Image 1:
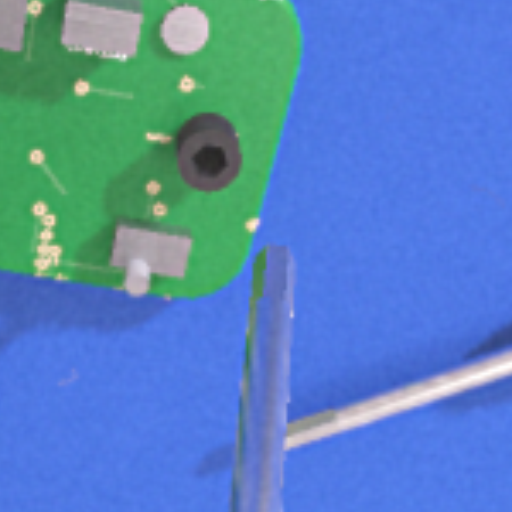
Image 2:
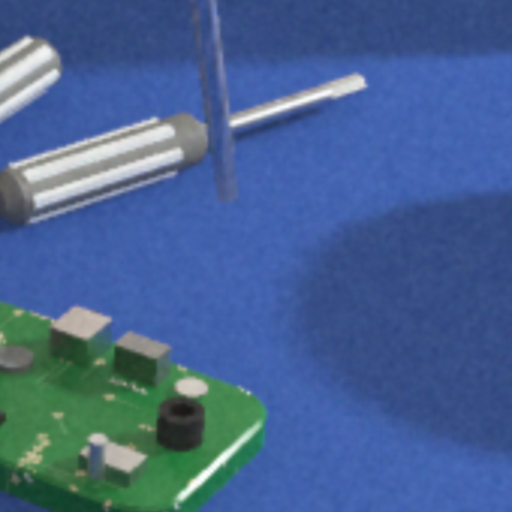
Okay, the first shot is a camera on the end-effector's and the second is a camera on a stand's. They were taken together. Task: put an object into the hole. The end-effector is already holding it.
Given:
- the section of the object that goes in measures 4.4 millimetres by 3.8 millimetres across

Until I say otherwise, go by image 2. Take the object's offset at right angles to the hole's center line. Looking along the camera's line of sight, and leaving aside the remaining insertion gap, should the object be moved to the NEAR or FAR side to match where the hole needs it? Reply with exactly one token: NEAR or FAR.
NEAR
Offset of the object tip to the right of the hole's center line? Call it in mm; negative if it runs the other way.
6.0
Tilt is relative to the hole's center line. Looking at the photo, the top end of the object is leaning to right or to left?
left
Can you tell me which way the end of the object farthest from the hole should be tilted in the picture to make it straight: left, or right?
Right
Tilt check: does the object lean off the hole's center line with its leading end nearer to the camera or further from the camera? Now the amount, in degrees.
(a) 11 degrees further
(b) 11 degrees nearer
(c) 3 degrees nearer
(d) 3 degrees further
d
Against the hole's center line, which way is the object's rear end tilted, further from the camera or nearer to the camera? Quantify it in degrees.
nearer, 3 degrees
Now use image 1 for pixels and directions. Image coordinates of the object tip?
(274,259)
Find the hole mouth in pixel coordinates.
(209,161)
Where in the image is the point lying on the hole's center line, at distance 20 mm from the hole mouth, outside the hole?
(219,227)
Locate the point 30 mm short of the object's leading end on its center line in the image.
(259,445)
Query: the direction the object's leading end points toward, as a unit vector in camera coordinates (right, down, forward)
[0.12, -0.69, 0.71]
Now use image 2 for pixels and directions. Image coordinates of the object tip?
(227,197)
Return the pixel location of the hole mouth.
(181,410)
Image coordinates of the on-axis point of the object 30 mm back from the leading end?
(209,51)
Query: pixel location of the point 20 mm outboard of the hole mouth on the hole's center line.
(186,317)
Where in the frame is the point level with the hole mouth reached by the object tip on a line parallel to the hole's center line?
(214,395)
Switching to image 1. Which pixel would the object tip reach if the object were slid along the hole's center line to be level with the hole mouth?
(242,110)
